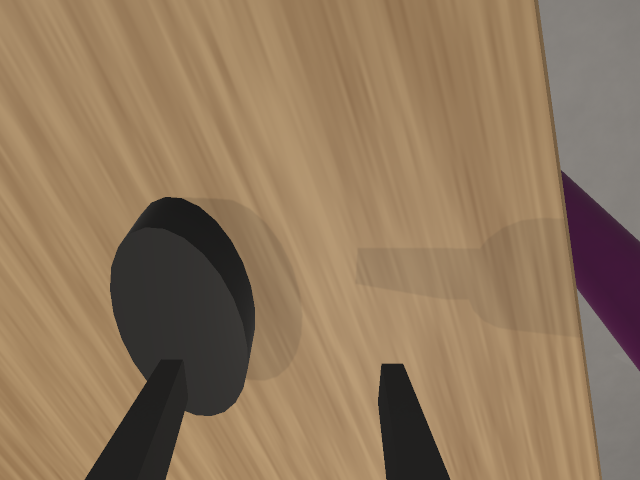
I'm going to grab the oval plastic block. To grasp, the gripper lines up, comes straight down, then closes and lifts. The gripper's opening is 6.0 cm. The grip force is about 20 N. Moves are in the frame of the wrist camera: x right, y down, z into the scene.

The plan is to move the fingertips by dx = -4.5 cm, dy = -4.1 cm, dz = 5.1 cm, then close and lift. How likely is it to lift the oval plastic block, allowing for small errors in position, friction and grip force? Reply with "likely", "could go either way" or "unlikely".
likely

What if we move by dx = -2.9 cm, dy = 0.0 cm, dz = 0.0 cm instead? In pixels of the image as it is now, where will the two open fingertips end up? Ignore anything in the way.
(93, 378) and (287, 382)

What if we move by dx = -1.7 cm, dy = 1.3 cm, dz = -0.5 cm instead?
(124, 424) and (323, 427)

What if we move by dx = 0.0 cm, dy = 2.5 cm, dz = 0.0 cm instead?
(185, 458) and (379, 461)

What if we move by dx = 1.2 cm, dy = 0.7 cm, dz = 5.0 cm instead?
(247, 364) and (396, 367)
